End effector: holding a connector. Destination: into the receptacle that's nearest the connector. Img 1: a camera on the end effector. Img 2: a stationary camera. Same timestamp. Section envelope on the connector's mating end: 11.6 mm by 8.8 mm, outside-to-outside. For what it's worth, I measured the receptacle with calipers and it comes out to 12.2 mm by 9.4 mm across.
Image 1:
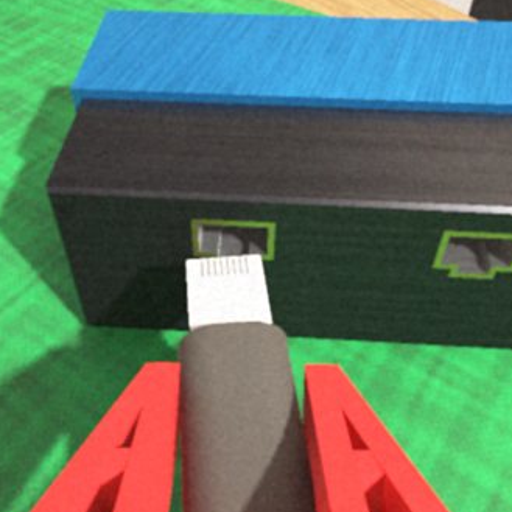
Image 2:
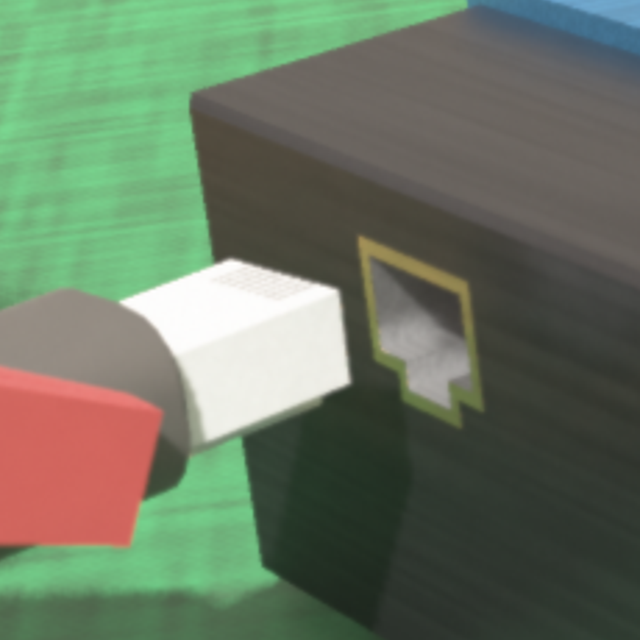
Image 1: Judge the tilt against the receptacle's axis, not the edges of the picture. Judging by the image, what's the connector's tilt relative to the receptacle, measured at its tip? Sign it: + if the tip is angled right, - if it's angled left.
-9°
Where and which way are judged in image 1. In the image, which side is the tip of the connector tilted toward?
Left
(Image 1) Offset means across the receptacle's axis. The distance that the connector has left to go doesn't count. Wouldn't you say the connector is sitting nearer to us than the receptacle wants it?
Yes
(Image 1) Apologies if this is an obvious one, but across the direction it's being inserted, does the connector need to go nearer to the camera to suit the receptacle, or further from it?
further
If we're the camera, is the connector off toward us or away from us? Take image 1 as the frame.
toward us
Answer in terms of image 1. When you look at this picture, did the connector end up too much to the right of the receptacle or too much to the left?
left
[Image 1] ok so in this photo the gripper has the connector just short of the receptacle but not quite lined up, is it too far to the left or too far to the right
too far to the left
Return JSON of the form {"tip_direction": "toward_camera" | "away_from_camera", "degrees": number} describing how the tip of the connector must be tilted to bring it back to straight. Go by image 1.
{"tip_direction": "toward_camera", "degrees": 2}
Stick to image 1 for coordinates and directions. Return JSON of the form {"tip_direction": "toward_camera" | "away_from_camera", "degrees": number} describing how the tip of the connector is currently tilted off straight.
{"tip_direction": "away_from_camera", "degrees": 2}
